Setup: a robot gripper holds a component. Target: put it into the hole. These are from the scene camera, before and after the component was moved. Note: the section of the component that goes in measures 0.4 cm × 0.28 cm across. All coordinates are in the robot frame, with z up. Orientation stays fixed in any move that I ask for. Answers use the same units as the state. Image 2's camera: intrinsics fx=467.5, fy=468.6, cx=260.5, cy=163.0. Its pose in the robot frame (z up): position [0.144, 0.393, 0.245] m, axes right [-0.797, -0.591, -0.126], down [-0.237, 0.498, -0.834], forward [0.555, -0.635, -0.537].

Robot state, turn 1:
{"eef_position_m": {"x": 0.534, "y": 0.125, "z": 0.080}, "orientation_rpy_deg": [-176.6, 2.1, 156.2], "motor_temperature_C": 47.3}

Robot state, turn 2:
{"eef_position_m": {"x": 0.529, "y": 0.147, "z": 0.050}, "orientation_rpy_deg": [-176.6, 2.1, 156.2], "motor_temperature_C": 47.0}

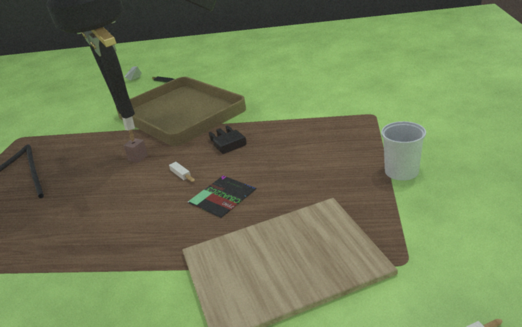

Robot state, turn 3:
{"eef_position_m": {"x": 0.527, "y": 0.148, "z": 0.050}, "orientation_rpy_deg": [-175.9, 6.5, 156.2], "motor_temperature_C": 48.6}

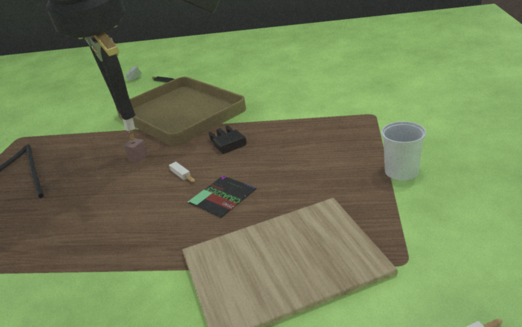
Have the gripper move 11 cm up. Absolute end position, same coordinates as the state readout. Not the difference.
{"x": 0.527, "y": 0.148, "z": 0.160}
